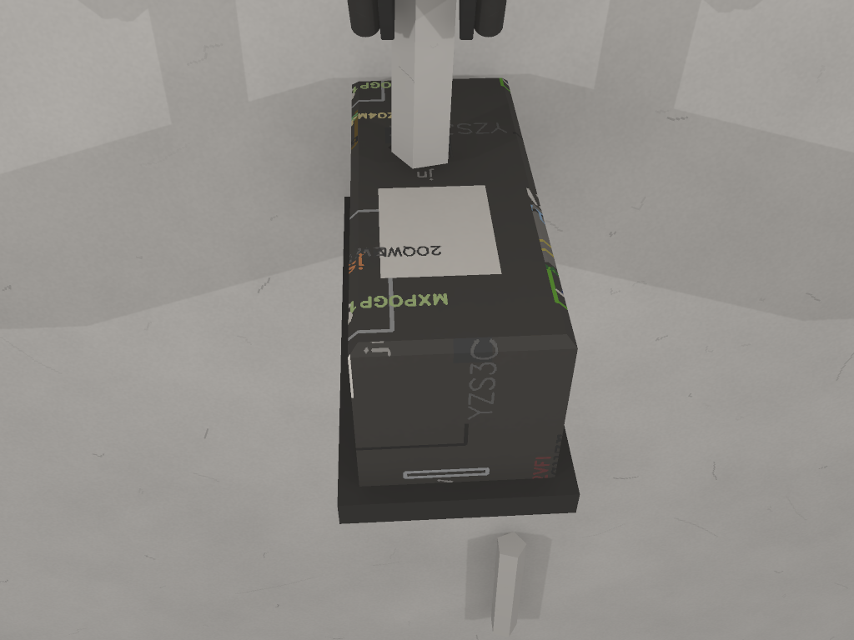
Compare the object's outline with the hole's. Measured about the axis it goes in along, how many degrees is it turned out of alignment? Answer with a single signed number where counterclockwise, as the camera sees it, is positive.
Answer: -3 degrees

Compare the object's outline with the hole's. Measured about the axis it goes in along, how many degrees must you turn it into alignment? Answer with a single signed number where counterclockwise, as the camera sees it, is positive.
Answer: +3 degrees

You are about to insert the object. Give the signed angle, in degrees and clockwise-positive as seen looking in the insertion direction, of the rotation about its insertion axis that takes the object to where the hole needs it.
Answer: -3°

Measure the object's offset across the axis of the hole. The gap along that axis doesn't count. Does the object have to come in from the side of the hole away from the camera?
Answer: No

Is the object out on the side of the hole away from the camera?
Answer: No

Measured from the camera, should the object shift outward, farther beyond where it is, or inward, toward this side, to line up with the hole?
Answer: Outward
